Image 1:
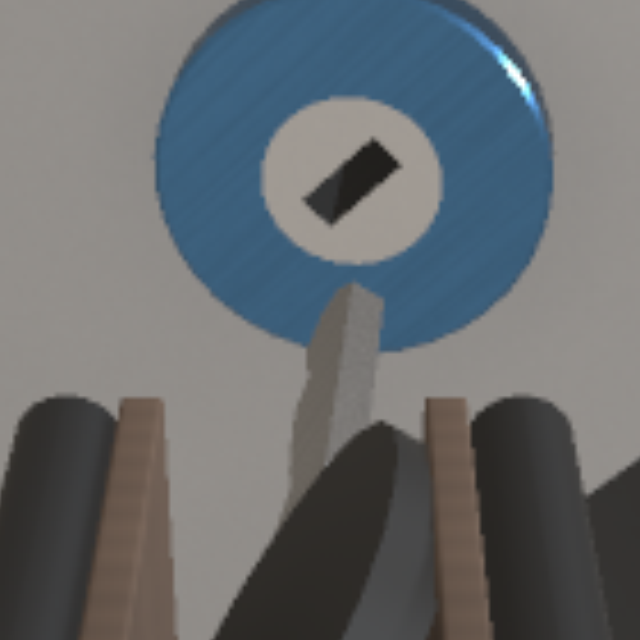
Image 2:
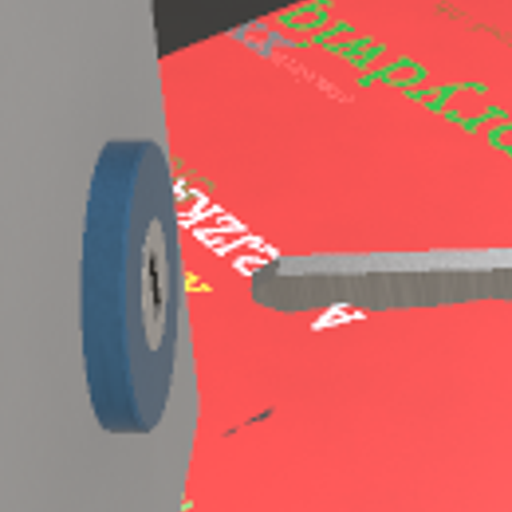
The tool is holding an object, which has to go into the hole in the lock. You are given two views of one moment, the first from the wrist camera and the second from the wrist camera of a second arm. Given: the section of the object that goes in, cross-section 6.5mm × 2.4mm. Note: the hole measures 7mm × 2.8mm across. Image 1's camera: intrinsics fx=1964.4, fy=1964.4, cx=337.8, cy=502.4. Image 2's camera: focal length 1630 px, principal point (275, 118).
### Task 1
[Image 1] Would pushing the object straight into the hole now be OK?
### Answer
No. Tilt the object's back end 4 degrees away from the camera, pivoting on its tip. Twist it 15 degrees clockwise, as seen from its back end. Move the object 1 mm left and 5 mm towards the camera. Then guide it straight in.
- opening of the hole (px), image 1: (351, 182)
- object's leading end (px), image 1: (345, 309)
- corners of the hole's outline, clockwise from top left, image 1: (301, 199), (373, 136), (402, 165), (330, 227)
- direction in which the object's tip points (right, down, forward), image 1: [0.07, -0.51, 0.86]
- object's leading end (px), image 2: (253, 287)
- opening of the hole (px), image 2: (154, 284)
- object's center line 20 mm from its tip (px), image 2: (458, 281)
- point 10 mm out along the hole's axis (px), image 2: (258, 284)
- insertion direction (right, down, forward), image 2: [-0.99, 0.01, 0.11]
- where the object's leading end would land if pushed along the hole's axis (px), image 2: (164, 287)
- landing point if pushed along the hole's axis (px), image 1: (356, 249)
